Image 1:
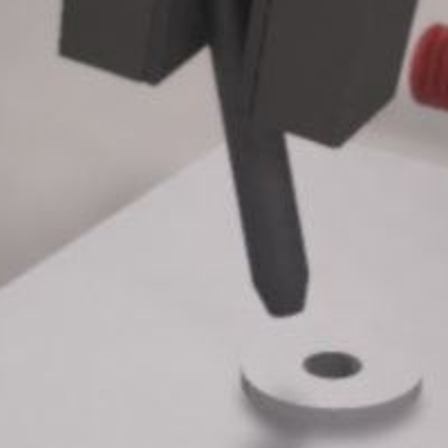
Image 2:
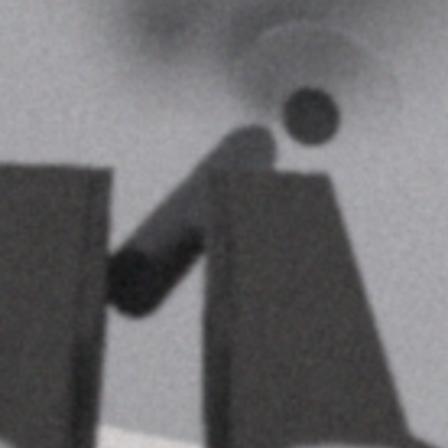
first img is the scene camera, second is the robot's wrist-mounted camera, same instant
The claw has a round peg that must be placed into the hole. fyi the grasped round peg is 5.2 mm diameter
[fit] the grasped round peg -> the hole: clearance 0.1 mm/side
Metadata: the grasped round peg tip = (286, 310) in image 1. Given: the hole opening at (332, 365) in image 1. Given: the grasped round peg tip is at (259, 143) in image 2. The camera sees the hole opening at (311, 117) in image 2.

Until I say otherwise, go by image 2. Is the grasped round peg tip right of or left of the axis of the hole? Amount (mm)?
Left, 4 mm
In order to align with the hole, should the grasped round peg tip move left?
No
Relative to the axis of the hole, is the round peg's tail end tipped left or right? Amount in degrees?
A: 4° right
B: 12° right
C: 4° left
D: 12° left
D
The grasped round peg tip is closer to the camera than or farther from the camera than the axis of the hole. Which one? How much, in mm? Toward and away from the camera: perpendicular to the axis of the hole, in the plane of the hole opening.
Farther, 2 mm
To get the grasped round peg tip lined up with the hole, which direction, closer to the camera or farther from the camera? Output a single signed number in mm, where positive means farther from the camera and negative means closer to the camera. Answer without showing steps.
-2
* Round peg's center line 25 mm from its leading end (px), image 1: (238, 45)
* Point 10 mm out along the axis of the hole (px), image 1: (336, 264)
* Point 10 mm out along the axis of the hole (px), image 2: (302, 158)
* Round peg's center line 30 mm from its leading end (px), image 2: (135, 281)
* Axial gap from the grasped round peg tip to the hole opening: 5 mm
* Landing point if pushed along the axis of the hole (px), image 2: (264, 123)
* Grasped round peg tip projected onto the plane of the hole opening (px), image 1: (285, 359)
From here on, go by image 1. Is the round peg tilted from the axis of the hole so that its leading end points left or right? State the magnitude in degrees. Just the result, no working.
Right, 11°
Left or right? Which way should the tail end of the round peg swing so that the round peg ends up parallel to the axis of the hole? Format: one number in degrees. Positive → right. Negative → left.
11
